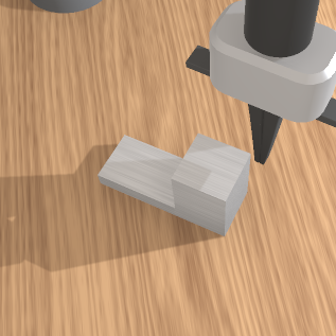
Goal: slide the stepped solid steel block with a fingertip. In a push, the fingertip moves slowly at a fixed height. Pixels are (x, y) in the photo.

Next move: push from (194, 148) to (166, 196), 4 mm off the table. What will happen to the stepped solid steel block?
It slides, and turns counterclockwise by about 40° (seen from above).
